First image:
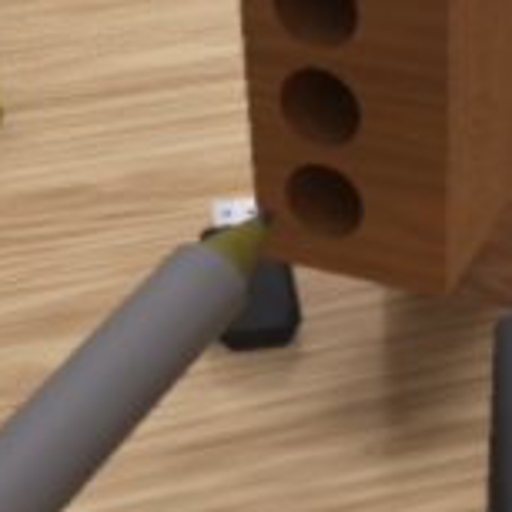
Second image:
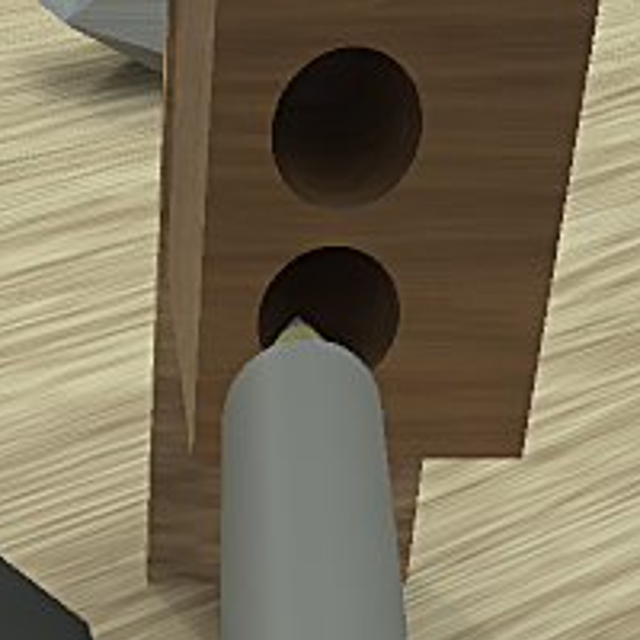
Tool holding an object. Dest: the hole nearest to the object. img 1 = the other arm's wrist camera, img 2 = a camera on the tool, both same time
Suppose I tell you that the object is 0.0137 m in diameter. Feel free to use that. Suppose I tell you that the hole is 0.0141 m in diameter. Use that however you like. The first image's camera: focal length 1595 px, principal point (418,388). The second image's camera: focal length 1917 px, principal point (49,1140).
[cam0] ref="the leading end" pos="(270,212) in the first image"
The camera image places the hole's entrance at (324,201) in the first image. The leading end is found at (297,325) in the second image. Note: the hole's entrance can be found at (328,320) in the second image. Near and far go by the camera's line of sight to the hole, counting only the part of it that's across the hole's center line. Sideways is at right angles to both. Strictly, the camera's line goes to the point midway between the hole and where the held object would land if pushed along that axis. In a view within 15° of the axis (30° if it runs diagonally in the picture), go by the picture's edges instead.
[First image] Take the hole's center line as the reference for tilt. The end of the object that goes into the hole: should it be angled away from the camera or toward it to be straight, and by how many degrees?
Away from the camera, 4°
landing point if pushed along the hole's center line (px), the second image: (286,286)
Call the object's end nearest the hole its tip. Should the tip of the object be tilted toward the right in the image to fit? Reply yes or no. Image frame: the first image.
no
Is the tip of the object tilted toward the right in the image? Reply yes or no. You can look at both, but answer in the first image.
yes
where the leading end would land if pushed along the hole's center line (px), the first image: (298,179)
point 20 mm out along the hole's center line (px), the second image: (351,398)
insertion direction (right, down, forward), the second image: [0.00, -0.68, 0.74]
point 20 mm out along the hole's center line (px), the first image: (271,265)
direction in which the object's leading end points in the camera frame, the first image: [0.43, -0.60, 0.67]
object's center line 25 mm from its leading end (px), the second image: (303,445)
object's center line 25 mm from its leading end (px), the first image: (188,300)
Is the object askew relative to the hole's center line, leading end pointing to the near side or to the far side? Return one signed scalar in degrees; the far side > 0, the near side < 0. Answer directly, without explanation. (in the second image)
-1
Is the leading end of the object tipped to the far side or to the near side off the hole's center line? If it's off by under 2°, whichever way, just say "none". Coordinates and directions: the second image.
none
